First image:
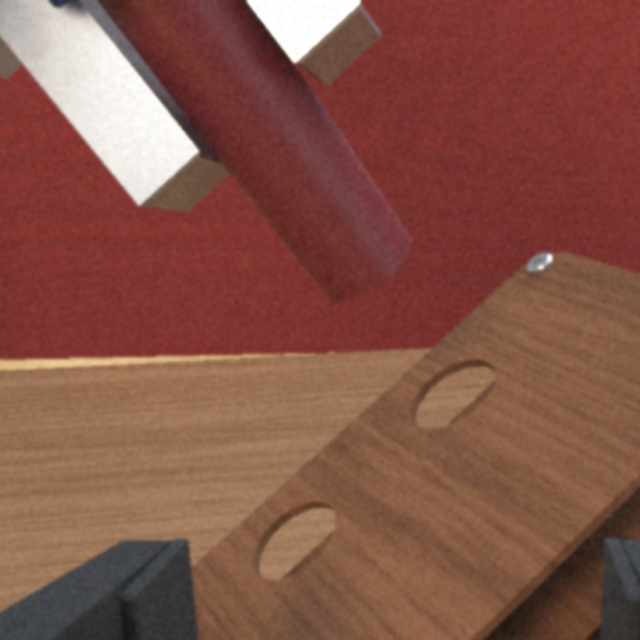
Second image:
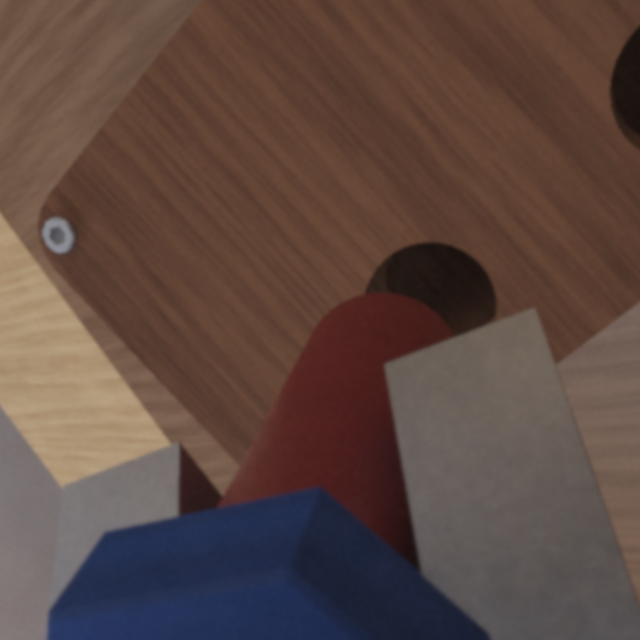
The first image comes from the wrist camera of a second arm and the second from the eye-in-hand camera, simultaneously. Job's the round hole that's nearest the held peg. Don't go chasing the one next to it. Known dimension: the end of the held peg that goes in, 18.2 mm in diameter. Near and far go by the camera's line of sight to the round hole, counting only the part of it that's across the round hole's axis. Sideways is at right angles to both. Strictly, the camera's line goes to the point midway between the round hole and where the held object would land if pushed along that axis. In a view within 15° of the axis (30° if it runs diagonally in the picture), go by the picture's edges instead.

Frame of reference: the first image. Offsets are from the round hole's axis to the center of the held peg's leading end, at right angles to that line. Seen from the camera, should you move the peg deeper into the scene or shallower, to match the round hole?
Deeper

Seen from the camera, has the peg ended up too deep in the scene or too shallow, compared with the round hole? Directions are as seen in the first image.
Too shallow

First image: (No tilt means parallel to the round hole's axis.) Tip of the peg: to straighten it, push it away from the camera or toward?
Away

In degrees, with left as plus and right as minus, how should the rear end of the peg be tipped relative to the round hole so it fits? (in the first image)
-2°

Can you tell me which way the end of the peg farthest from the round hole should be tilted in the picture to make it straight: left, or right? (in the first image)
Right
